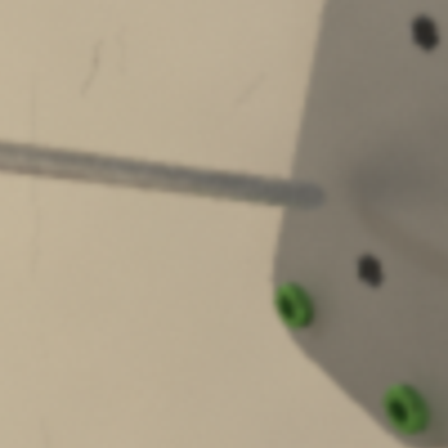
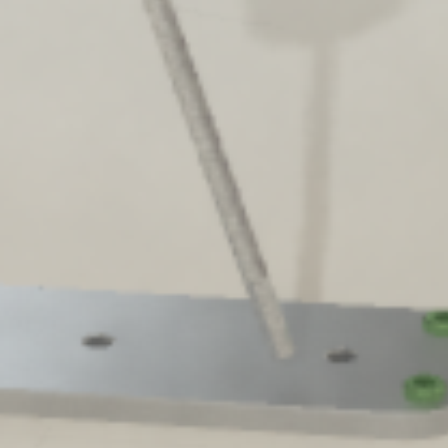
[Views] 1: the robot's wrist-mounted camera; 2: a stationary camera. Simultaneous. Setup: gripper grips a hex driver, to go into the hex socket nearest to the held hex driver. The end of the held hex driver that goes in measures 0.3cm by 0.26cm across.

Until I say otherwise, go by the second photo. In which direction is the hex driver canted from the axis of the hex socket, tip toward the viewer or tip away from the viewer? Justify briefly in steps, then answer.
If it were straight, the hex driver would be seen about 65° from end-on
It's seen about 73° from end-on
Its tail end leans 73 - 65 = 8° away from the viewer, so its tip points toward the viewer
Answer: Toward
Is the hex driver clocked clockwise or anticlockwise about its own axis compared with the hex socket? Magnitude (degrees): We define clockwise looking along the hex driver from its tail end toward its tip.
Hard to tell from this view: somewhere between 27 degrees clockwise and 17 degrees anticlockwise. A closer look or another angle would help.
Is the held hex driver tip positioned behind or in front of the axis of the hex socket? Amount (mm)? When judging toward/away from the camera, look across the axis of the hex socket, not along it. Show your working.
The second photo: tip at [283, 356], hex socket at [341, 355]
The first photo: tip at [315, 196], hex socket at [369, 271]
Let g be the gap along the axis, d the offset away from the second photo's camera, and s the offset to the right in the second photo
s ≈ -6.6 mm
In the second photo it looks 0.0 mm out along the axis: 0.9 g + 0.43 d = 0.0
In the first photo it looks 2.8 mm out along the axis: 0.8 g - 0.5 d + 0.33 s = 2.8
Solving: g = 2.7 mm, d = -5.6 mm
Answer: In front, 5.6 mm
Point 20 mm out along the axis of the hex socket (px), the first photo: [207, 303]
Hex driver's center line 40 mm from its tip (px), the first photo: [29, 159]
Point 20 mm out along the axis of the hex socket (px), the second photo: [340, 197]
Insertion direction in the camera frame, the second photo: [0.01, 0.87, 0.50]
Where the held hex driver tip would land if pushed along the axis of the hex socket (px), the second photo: [283, 377]
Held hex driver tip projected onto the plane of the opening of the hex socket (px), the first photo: [336, 193]
